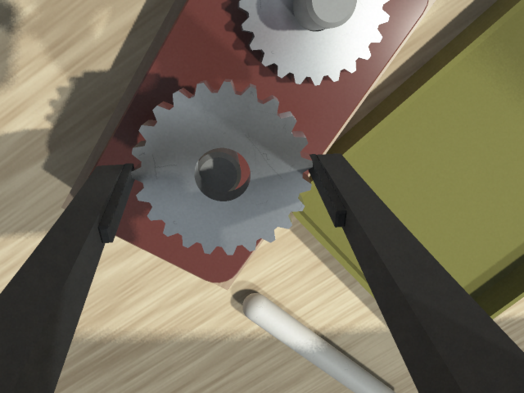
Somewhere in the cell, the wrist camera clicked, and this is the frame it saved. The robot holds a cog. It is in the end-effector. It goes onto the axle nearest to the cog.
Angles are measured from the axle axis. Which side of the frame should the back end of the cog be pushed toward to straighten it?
Right
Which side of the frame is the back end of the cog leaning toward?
Left
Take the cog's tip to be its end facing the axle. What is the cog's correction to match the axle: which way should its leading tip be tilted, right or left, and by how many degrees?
Left, 5 degrees
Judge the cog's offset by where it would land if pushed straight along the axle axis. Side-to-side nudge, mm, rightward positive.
-1.8 mm
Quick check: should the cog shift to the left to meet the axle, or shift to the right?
It should shift to the left.
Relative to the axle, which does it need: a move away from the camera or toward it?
away
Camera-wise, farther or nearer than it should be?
Nearer
